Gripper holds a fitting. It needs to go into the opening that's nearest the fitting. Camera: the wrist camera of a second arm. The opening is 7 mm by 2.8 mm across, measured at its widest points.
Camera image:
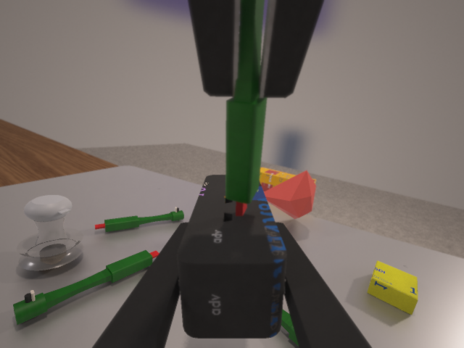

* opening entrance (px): x=228, y=216
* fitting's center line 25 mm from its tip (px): x=245, y=140
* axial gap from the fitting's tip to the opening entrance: 1.9 mm
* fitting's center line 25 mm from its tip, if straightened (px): x=242, y=135
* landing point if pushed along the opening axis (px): x=241, y=216
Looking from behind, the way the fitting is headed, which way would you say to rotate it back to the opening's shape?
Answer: Counterclockwise.
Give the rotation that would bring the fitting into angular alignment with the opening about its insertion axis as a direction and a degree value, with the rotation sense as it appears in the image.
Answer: anticlockwise 21.6 deg
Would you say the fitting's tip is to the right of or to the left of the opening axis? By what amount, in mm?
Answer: 4.5 mm right
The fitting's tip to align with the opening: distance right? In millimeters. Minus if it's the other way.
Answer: -4.5
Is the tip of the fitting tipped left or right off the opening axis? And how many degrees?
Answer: 1.3° left
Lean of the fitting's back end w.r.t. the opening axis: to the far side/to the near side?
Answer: near side
